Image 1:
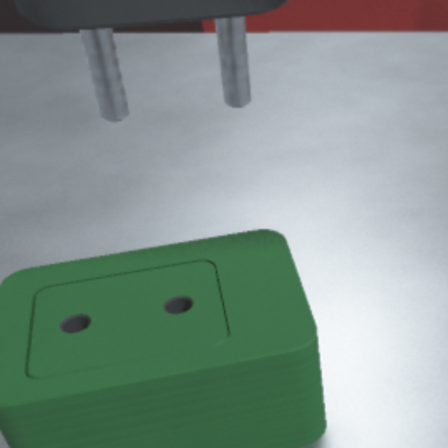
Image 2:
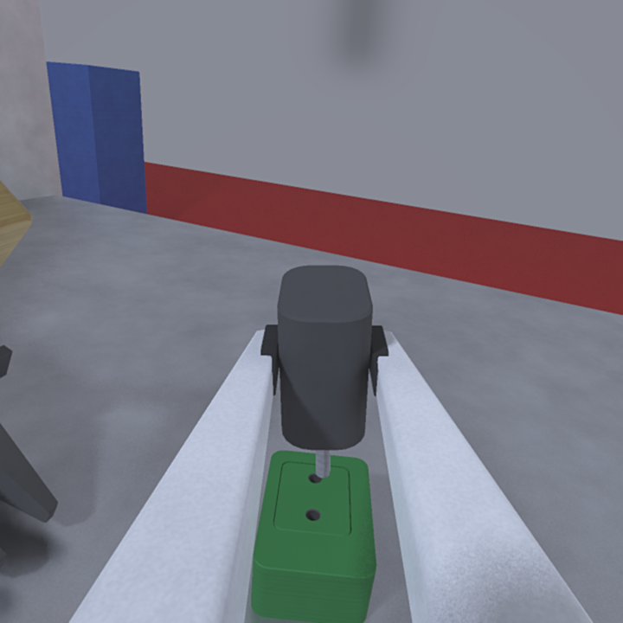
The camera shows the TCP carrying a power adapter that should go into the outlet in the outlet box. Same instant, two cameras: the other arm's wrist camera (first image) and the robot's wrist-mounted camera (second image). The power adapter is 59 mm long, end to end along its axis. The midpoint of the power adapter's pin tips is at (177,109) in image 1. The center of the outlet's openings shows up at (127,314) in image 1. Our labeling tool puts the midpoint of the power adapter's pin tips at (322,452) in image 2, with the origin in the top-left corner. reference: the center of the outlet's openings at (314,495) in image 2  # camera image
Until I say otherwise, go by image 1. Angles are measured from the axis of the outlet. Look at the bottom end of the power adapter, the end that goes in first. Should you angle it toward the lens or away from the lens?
toward
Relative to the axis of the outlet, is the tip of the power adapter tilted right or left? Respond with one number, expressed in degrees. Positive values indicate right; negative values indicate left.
-2
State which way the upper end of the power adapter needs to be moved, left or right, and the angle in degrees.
Left, 2 degrees
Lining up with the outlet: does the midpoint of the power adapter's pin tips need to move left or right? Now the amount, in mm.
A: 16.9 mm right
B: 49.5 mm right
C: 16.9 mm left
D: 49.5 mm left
C
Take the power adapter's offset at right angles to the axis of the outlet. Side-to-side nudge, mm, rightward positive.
-16.9 mm
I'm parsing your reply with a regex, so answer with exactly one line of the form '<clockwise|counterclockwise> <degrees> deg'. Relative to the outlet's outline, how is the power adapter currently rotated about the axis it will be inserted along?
counterclockwise 2 deg
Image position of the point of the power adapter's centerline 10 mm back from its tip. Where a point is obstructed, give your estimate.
(167,44)
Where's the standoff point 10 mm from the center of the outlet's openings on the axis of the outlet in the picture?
(113,269)
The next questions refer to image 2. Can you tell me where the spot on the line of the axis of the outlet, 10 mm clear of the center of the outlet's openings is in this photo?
(316,475)
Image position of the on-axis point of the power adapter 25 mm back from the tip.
(323,389)
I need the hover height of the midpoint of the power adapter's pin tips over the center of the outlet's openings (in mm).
36.1
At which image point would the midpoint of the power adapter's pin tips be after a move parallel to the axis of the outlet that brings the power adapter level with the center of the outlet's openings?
(312,531)
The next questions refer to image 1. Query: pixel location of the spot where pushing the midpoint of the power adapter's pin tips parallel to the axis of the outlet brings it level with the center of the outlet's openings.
(217,296)
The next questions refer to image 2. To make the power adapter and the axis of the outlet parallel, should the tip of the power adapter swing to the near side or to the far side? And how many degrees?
3 degrees to the near side
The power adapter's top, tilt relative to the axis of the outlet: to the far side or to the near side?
near side
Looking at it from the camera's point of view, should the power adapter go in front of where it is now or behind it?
behind
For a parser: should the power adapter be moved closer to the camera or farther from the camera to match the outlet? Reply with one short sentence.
It should be moved farther from the camera.
